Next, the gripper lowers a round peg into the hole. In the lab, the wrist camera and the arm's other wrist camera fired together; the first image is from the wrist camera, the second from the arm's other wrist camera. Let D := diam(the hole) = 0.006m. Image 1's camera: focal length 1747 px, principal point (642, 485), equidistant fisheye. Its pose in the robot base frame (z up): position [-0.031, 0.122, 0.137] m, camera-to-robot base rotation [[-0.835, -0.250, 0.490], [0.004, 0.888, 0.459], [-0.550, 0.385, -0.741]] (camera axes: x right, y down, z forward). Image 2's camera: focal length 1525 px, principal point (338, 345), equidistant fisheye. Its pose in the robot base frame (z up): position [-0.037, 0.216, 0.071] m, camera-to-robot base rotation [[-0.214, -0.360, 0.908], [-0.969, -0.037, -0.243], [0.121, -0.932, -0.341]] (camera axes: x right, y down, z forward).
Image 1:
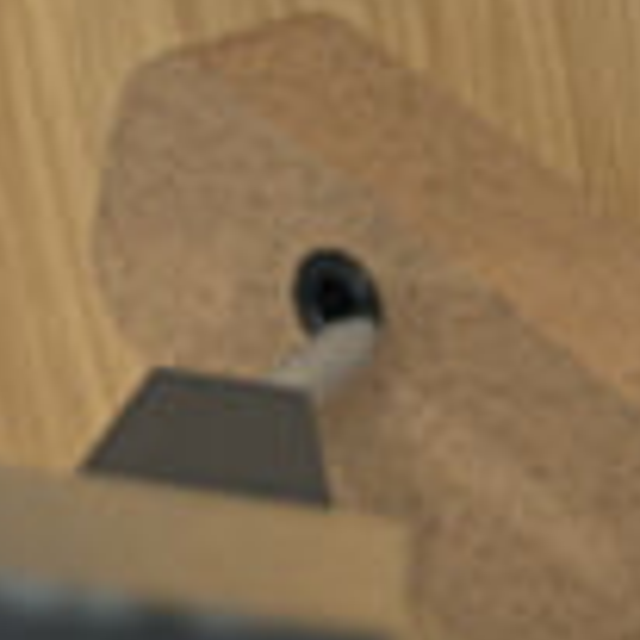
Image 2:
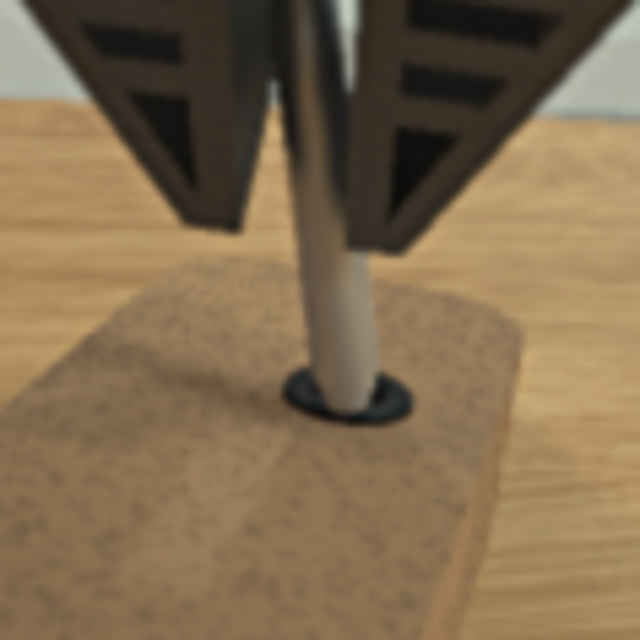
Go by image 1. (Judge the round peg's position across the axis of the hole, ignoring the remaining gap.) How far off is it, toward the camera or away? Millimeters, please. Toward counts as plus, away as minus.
+3.9 mm
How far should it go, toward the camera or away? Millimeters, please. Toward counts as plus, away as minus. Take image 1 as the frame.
-3.9 mm
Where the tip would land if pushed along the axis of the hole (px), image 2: (348, 411)
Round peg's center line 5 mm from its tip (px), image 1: (333, 358)
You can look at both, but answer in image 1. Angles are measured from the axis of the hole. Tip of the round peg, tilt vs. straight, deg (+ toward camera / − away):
9°
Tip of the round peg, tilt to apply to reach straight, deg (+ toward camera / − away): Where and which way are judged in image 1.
-9°
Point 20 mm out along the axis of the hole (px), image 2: (379, 157)
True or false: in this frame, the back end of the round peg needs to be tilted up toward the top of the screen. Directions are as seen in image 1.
True
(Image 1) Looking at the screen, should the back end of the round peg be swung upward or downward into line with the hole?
upward
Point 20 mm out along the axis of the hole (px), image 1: (181, 377)
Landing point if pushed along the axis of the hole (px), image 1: (372, 329)
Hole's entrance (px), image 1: (331, 306)
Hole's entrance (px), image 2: (349, 386)
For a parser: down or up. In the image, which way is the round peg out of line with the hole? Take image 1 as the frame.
down
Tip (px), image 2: (349, 405)
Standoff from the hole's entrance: 0.5 mm
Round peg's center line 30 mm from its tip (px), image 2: (307, 39)
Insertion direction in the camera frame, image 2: [-0.12, 0.93, 0.34]
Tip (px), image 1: (368, 331)
